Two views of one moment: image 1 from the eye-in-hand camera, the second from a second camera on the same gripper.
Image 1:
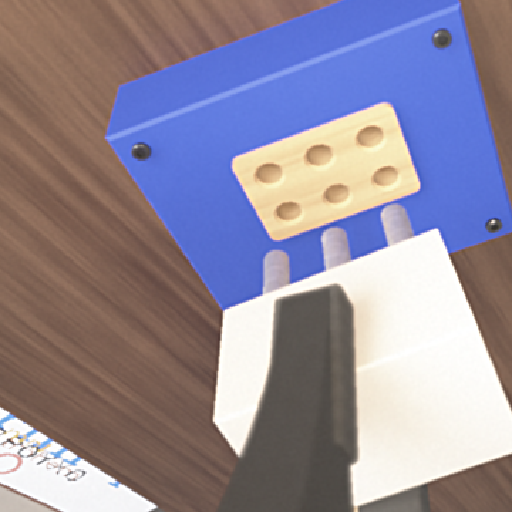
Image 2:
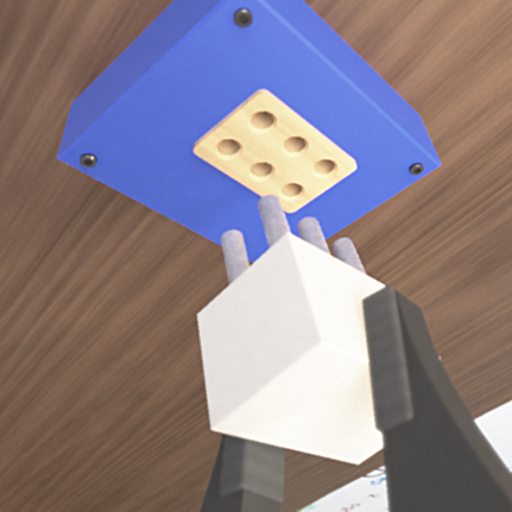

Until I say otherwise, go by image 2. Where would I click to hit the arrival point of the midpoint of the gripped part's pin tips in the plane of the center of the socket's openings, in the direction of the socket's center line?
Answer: (277, 159)

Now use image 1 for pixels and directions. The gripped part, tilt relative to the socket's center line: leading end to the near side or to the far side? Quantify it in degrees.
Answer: far side, 9°

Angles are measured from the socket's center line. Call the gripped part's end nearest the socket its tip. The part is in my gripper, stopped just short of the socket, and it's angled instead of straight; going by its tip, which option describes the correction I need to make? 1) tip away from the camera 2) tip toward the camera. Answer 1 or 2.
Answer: 2

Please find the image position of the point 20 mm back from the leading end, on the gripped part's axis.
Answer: (358, 332)

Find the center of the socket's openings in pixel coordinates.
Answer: (329, 177)

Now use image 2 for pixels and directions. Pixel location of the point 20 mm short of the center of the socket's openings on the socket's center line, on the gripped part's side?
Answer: (286, 217)

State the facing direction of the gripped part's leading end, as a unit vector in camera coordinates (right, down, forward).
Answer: [-0.24, -0.60, 0.77]

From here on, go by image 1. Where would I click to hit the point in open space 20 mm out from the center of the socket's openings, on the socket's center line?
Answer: (341, 236)

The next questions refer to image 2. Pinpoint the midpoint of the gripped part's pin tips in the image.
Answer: (289, 241)

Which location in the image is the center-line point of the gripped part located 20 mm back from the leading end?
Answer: (311, 313)

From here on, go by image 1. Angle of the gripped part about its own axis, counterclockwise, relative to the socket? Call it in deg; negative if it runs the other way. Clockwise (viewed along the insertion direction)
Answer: 2

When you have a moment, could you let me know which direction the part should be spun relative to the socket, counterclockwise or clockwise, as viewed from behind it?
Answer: Clockwise

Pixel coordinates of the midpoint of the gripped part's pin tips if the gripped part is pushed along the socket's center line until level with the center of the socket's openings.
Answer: (328, 177)

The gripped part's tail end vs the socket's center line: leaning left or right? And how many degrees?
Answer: left, 1°

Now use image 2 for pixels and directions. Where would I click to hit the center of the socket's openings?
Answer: (278, 159)

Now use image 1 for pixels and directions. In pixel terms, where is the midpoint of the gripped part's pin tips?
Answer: (346, 261)

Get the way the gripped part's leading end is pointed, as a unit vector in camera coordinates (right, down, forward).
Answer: [-0.08, -0.44, 0.90]
